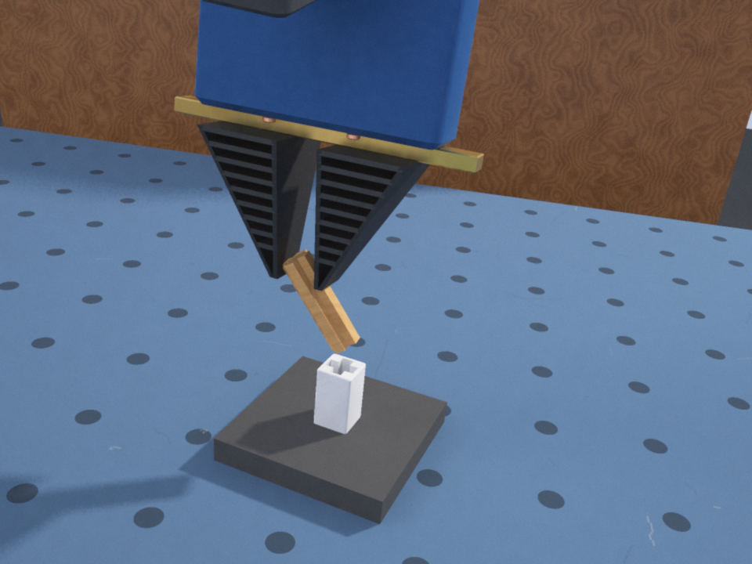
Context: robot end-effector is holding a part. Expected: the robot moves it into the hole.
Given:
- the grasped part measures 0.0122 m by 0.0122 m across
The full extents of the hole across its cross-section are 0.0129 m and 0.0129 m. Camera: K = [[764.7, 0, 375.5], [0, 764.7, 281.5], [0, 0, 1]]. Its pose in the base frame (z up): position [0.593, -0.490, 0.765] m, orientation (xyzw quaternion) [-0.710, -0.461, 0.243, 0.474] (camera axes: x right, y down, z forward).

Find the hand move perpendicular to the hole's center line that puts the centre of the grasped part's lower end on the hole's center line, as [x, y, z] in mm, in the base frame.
[-2.4, 0.2, 0.0]
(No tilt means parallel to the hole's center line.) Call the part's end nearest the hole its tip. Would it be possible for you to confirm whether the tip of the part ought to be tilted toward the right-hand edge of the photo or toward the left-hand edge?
It ought to be tilted toward the left-hand edge.
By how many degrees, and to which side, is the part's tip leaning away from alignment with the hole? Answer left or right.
33.2 degrees, right
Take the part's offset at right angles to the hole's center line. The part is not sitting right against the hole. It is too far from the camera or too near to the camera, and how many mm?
Too near to the camera, by 2.2 mm.
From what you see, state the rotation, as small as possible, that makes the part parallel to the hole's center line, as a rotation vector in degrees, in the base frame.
[-27, 21, 0]
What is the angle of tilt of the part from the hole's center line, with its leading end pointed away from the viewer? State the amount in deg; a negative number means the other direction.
-6.7
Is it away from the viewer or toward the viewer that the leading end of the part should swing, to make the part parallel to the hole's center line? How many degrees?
Away, 6.7°
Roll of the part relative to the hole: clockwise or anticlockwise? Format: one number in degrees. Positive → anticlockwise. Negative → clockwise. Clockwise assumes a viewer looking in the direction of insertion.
2.1
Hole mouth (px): (341, 366)
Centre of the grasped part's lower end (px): (346, 344)
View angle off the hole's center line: 57.9°
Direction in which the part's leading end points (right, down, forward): [0.47, 0.83, 0.29]
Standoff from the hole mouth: 12.3 mm
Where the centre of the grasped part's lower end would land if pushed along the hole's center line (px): (343, 369)
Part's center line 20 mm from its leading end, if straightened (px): (349, 301)
